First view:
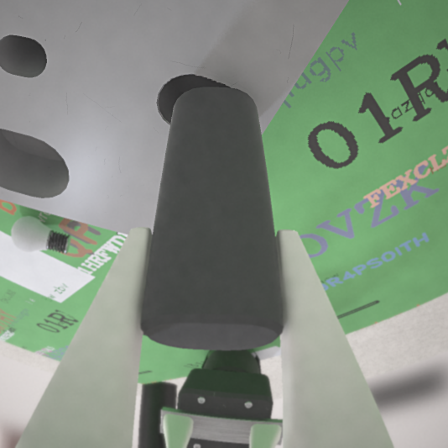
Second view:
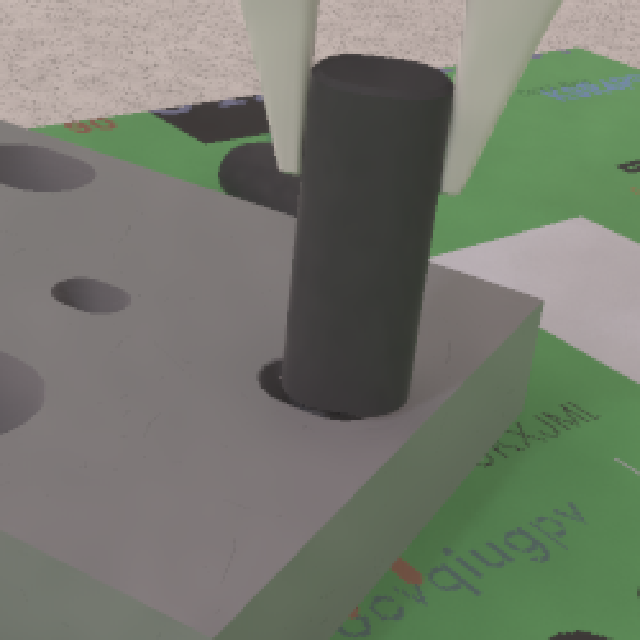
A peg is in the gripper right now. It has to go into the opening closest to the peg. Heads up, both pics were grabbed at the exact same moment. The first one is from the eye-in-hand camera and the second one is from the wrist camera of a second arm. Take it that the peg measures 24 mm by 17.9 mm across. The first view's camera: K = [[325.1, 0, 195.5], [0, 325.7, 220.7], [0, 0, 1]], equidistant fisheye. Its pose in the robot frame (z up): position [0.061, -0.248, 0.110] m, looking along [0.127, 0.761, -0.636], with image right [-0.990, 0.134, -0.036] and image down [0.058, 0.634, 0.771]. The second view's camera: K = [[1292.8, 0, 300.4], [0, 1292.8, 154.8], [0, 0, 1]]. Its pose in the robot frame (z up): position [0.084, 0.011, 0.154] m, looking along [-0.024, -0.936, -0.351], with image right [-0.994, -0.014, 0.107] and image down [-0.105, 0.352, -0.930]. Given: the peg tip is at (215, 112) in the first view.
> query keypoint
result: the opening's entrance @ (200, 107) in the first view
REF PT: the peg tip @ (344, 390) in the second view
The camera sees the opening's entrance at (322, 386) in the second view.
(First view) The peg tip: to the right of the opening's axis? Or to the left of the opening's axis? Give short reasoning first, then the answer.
Tip at (215, 112), opening at (200, 107)
Gap along the axis ≈ 0.6 mm
Pushed straight in, it lands at (215, 111)
Its miss has a component of 14.8 px right
Scale that way ≈ 3.5 px/mm
Offset = 14.8 / 3.5 = 4.2 mm
=> right
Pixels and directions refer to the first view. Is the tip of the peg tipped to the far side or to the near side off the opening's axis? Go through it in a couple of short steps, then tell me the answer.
Tip at (215, 112)
50 mm back along its center line: (213, 270)
If it were straight, that would be at (216, 263)
The difference has a component of 7.2 px to the far side
At about 2.89 px/mm, that's 7.2 / 2.89 = 2.5 mm
Its back end leans asin(2.5 / 50) = 3° that way, so its tip points to the near side
=> near side
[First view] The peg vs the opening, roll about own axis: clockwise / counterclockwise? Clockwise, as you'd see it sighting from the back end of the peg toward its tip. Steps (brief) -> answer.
Across its tip, its midline runs from (177, 112) to (253, 113)
Matched to the opening, that would run from (179, 99) to (248, 124)
So it's rolled about 23° counterclockwise
=> counterclockwise
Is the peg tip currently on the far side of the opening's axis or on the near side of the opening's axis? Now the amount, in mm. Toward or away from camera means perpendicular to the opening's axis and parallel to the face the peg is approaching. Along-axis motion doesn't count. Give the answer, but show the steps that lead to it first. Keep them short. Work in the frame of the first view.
The first view: tip at (215, 112), opening at (200, 107)
The second view: tip at (344, 390), opening at (322, 386)
Let g be the gap along the axis, d the offset away from the first view's camera, and s the offset to the right in the first view
s ≈ 4.2 mm
In the first view it looks 1.1 mm out along the axis: 0.51 g + 0.86 d - 0.04 s = 1.1
In the second view it looks -0.2 mm out along the axis: 0.86 g - 0.51 d - 0.03 s = -0.2
Solving: g = 0.6 mm, d = 1.1 mm
=> far side, 1.1 mm
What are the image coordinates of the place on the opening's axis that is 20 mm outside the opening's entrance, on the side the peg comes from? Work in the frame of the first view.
(198, 150)
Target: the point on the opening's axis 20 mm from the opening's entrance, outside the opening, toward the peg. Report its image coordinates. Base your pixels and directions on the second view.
(334, 291)
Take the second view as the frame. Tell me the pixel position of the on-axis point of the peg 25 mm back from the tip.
(358, 272)
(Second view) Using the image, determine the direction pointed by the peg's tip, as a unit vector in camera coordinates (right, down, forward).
[-0.09, 0.91, 0.40]
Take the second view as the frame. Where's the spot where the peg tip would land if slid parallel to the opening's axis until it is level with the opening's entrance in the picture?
(343, 392)
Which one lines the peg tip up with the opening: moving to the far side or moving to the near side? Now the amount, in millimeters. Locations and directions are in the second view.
far side, 1.3 mm
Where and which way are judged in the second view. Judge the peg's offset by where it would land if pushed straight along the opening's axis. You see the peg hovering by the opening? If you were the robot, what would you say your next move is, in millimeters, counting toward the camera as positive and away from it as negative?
-1.3 mm
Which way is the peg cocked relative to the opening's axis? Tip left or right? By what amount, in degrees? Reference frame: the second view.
right, 1 degree
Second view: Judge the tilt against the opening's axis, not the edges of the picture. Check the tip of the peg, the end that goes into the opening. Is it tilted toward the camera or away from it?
Away from it
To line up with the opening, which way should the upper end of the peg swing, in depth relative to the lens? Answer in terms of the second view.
Away from the lens
